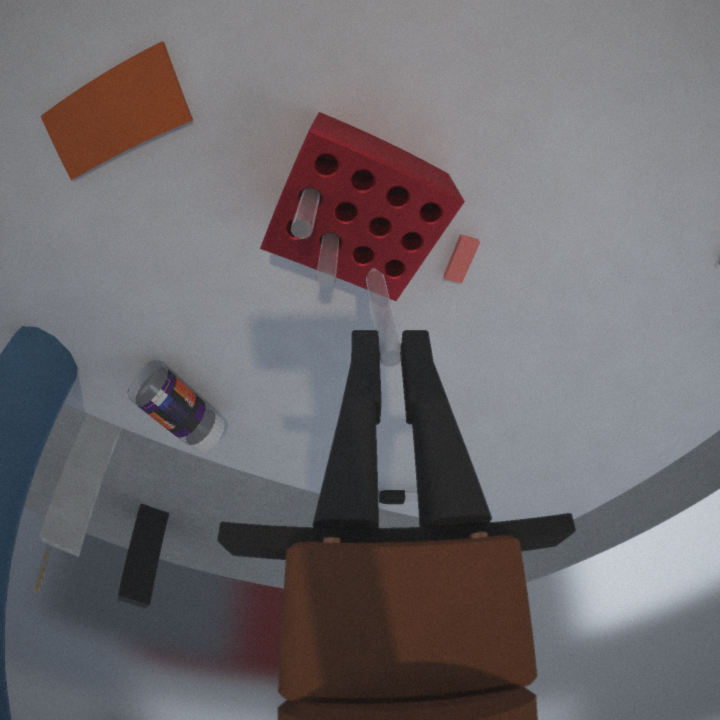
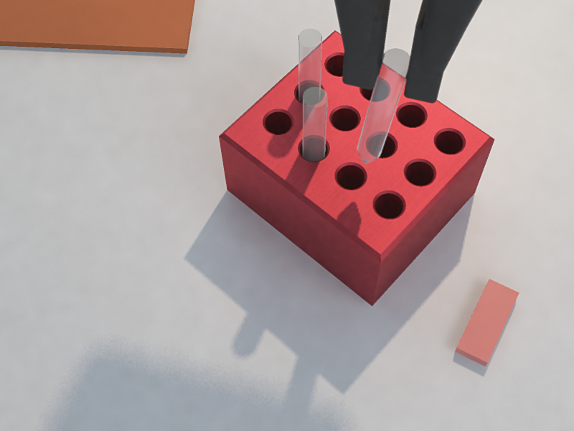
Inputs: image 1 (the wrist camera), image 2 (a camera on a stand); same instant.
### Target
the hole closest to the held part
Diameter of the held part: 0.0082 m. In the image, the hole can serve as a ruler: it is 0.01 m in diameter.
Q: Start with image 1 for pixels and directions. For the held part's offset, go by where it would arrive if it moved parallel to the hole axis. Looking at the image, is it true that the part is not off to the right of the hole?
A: No
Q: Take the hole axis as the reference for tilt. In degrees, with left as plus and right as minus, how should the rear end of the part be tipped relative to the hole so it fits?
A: +5°
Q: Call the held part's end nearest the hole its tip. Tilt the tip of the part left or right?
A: Right
